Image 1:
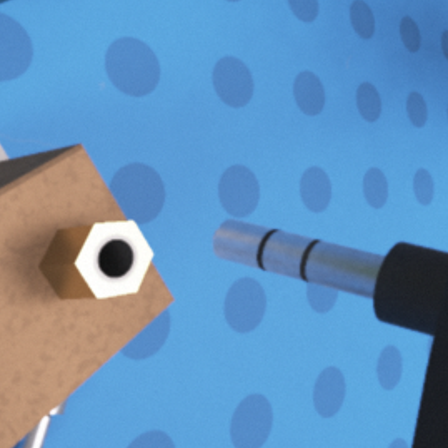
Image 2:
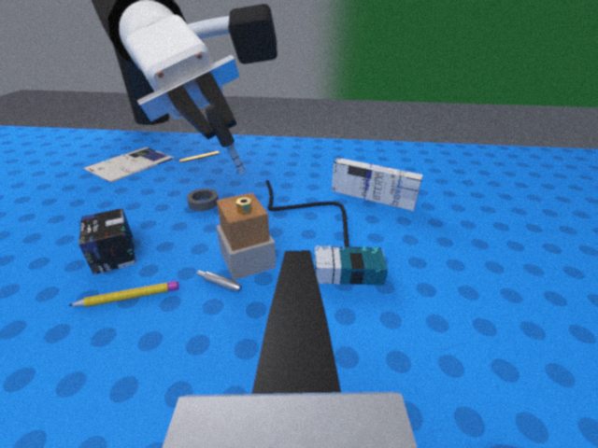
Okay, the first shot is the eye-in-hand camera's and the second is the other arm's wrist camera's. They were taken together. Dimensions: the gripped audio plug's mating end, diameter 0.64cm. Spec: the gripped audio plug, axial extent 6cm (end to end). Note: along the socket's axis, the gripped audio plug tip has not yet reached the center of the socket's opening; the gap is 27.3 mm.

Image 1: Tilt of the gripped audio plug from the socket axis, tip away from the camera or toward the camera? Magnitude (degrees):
Toward, 10°

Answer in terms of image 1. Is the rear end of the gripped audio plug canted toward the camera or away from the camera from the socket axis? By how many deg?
Away, 10°

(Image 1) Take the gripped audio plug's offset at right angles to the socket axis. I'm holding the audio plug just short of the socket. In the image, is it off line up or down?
up

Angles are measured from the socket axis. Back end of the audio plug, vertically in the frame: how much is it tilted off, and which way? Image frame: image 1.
17°, down

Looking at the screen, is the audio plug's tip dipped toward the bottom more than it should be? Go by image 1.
No

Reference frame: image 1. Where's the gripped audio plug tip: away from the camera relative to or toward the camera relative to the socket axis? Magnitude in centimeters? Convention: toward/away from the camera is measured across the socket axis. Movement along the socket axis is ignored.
Toward, 0.07 cm
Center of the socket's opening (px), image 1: (116, 258)
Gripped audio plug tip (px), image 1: (222, 237)
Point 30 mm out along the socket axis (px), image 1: (238, 247)
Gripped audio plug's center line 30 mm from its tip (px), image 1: (393, 281)
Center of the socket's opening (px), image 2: (243, 201)
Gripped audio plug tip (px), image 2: (243, 173)
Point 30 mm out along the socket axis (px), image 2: (240, 170)
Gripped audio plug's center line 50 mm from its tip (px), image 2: (216, 120)
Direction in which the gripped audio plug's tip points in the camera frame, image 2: [0.29, 0.70, 0.66]
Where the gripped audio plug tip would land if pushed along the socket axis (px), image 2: (246, 200)
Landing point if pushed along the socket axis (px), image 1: (112, 248)

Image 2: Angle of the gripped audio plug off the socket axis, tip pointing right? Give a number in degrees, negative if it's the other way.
19
